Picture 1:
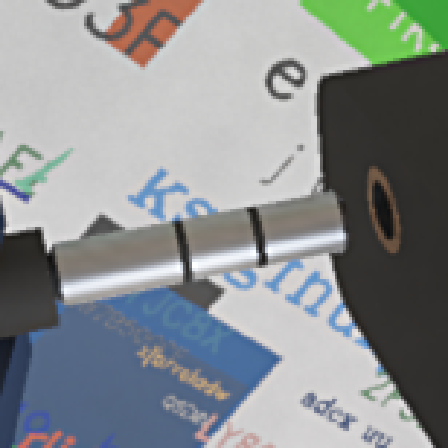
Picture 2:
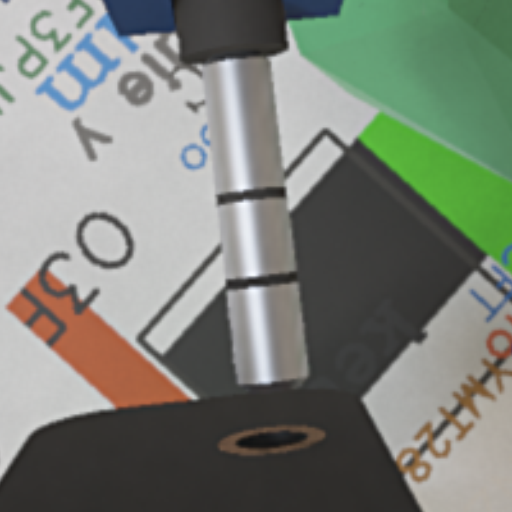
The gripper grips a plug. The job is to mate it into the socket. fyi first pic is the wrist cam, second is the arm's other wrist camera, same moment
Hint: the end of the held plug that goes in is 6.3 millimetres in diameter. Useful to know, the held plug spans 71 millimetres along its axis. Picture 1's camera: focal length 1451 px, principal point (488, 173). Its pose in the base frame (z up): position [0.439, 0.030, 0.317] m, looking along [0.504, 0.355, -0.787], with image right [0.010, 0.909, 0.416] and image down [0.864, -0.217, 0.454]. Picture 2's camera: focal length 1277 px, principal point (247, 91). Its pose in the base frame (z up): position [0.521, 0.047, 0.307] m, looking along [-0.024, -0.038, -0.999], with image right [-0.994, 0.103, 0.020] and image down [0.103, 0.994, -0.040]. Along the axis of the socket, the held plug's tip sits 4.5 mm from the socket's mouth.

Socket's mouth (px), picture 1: (383, 210)
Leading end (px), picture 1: (345, 219)
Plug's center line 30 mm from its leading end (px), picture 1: (50, 276)
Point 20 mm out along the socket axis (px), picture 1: (198, 255)
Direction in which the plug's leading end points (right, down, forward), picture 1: [0.95, -0.18, 0.27]
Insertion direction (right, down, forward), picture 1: [0.91, -0.22, 0.36]
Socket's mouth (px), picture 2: (271, 439)
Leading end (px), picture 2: (274, 389)
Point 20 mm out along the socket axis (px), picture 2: (248, 213)
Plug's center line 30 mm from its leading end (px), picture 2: (234, 54)
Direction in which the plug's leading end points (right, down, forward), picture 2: [0.12, 0.98, -0.14]
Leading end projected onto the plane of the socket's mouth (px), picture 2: (279, 441)
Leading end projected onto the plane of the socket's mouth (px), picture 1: (386, 209)
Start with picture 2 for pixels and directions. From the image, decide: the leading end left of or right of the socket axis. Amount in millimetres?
Right, 0.7 mm
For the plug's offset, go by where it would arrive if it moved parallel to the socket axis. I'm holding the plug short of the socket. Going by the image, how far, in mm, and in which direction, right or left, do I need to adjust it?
0.7 mm, left
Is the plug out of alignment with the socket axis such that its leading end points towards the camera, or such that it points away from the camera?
Towards
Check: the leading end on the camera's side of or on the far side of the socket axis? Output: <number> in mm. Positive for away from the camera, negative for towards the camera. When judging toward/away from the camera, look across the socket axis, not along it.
-1.0
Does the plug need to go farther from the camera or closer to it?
Farther from the camera, by 1.0 mm.
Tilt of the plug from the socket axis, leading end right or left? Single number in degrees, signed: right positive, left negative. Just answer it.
1
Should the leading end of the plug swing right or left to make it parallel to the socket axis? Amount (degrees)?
Left, 1°
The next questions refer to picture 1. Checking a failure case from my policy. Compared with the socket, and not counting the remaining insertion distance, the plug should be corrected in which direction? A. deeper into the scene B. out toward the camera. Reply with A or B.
A
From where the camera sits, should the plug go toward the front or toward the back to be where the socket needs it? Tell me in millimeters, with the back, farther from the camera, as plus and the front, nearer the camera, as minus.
+1.2 mm
